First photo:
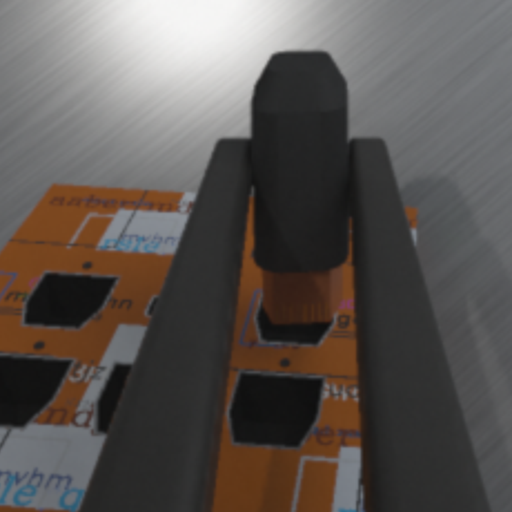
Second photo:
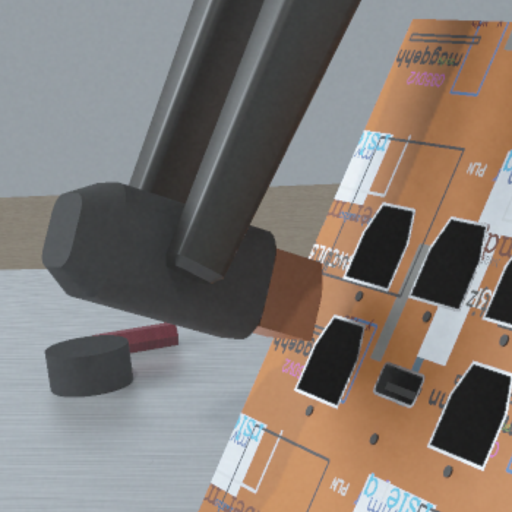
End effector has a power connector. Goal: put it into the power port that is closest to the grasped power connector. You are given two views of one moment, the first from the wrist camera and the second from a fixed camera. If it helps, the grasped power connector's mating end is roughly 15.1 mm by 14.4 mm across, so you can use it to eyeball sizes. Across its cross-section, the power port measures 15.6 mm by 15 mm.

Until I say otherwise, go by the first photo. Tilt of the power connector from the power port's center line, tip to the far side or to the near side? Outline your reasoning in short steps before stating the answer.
If it were straight, the power connector would be seen about 49° from end-on
It's seen about 57° from end-on
Its rear end leans 57 - 49 = 8° to the far side, so its tip points to the near side
=> near side

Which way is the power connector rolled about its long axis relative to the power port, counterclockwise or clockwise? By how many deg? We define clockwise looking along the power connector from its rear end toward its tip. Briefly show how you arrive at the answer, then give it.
Across its tip, its midline runs from (263, 302) to (342, 298)
Matched to the power port, that would run from (263, 299) to (342, 301)
So it's rolled about 8° counterclockwise
=> 8° counterclockwise

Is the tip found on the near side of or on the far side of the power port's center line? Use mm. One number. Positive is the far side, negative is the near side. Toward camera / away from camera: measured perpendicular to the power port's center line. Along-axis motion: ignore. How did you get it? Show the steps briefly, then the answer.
The first photo: tip at (302, 300), power port at (295, 315)
The second photo: tip at (298, 300), power port at (332, 359)
Let g be the gap along the axis, d the offset away from the first photo's camera, and s the offset to the right in the first photo
s ≈ 1.4 mm
In the first photo it looks 2.6 mm out along the axis: 0.75 g + 0.66 d = 2.6
In the second photo it looks -7.1 mm across the axis (down is positive): 0.98 d + 0.18 s = -7.1
Solving: g = 10.1 mm, d = -7.5 mm
=> -7.5

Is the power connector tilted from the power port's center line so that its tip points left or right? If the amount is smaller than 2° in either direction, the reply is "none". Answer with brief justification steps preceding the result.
Tip at (302, 300)
30 mm back along its center line: (301, 153)
If it were straight, that would be at (304, 163)
The difference has a component of 3.7 px left
At about 5.48 px/mm, that's 3.7 / 5.48 = 0.7 mm
Its rear end leans asin(0.7 / 30) = 1° that way, so its tip points right
=> none

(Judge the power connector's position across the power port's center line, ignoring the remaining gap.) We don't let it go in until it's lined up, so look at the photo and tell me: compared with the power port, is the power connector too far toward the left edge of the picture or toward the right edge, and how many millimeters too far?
Toward the right edge, 1.4 mm

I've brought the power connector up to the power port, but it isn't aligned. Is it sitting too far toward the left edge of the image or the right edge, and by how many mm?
The right edge, 1.4 mm
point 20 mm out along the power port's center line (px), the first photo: (296, 232)
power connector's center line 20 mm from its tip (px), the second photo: (204, 272)
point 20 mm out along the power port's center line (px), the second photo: (244, 319)
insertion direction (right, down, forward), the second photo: [0.75, 0.35, 0.56]
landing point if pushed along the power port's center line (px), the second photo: (341, 321)
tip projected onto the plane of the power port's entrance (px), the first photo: (302, 343)
